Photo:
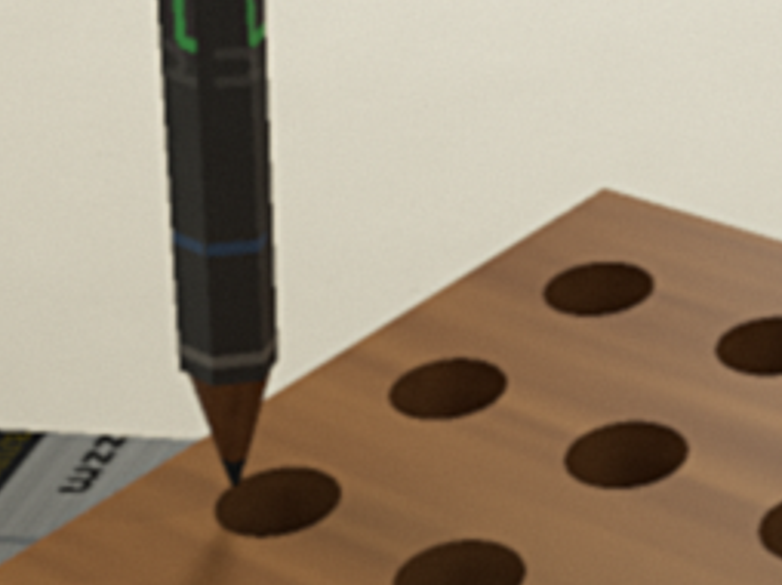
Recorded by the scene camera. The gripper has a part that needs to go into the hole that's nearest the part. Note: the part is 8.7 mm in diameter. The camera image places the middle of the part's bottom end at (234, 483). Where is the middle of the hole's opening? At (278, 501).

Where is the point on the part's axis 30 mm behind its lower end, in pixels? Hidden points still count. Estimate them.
(219, 166)
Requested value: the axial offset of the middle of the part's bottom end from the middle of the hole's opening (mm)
1.8 mm
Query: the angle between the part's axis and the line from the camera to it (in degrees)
62°
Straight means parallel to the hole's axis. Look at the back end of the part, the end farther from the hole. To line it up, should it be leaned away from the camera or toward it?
Toward it
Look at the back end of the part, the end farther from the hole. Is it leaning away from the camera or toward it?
Away
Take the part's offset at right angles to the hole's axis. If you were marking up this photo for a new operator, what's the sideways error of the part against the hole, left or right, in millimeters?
Left, 3.3 mm
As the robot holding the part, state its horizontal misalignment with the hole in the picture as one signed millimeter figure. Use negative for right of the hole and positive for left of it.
+3.3 mm
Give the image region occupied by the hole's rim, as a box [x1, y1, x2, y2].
[214, 466, 341, 537]
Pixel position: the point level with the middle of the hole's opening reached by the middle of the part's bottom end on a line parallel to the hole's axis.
(239, 500)
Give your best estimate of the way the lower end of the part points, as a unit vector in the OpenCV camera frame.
[-0.08, 0.86, 0.51]
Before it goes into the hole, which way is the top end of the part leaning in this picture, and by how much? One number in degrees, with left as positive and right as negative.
-9°
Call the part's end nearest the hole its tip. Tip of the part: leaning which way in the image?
Left
